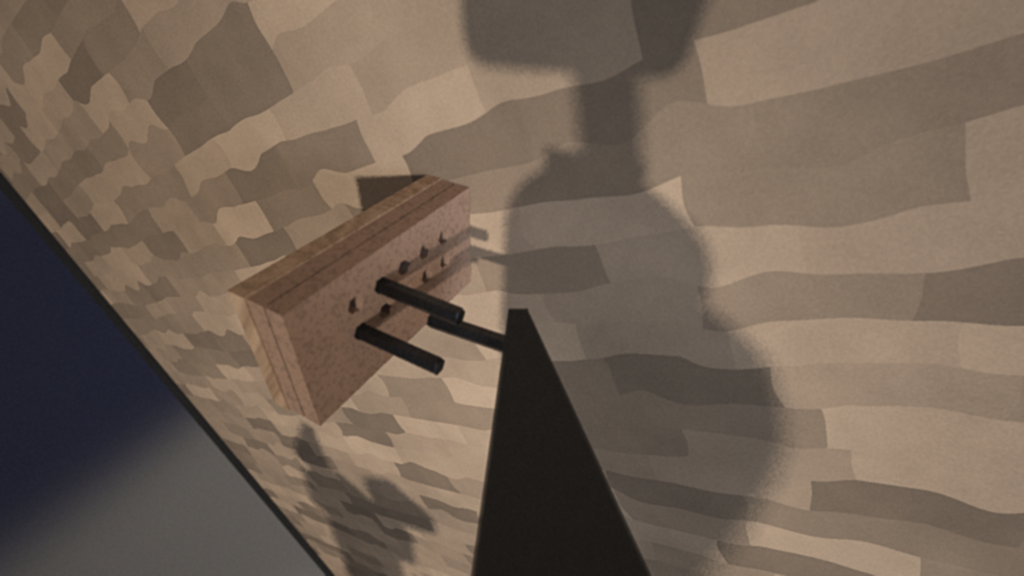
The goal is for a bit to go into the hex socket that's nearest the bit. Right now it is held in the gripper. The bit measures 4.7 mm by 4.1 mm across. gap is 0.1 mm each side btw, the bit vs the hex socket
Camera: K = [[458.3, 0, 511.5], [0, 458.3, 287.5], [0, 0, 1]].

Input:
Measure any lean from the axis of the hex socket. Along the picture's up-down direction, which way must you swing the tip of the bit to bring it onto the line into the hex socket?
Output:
Upward
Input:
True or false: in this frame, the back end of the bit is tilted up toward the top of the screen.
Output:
True
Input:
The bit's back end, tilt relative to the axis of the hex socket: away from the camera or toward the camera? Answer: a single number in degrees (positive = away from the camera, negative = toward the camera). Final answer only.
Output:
0
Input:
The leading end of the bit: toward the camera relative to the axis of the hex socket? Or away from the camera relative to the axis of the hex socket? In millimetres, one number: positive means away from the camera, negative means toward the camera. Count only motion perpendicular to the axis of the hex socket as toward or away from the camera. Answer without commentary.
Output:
1
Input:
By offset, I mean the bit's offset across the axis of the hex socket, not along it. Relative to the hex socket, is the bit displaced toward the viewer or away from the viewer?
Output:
Away from the viewer
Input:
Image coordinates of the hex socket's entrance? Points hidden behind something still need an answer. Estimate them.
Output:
(385, 310)
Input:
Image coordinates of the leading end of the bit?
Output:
(430, 319)
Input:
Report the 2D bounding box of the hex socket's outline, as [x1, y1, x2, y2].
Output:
[379, 302, 391, 319]
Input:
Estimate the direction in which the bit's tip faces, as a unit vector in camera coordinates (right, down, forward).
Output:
[-0.90, -0.26, 0.34]
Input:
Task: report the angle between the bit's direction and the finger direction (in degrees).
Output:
61
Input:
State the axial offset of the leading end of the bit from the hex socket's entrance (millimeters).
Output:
13
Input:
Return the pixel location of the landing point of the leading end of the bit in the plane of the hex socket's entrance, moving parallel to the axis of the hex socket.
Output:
(391, 303)
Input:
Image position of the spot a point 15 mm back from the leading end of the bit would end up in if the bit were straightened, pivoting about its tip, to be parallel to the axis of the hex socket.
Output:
(479, 339)
